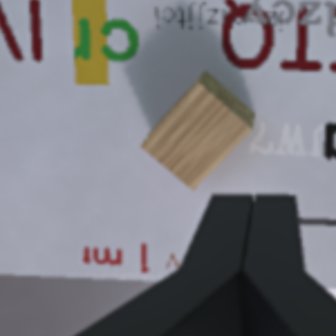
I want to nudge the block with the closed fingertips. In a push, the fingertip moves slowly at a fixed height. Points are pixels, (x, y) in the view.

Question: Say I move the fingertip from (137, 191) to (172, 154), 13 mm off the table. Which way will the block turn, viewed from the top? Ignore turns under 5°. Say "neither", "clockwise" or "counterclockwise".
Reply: neither
